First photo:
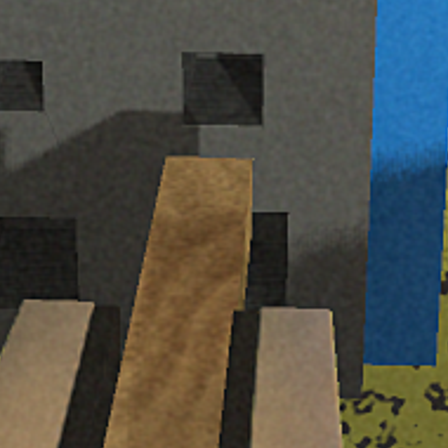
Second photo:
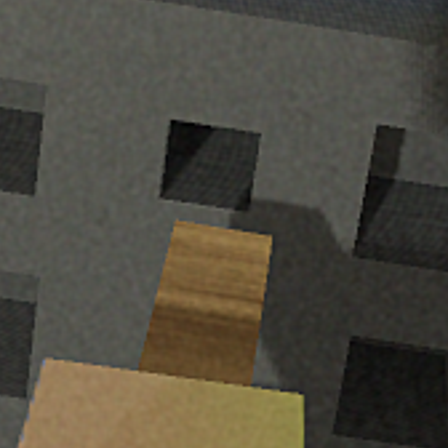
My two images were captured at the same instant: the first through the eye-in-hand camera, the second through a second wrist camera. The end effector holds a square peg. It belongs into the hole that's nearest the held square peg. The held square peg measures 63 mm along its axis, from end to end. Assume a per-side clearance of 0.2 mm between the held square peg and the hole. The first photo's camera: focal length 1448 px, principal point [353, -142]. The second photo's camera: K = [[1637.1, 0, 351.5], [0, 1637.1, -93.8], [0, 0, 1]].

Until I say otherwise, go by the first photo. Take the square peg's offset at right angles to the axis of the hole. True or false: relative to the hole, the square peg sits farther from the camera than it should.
True
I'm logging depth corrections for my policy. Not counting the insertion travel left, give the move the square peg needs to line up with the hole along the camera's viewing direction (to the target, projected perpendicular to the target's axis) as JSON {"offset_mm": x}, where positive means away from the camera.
{"offset_mm": -3.0}
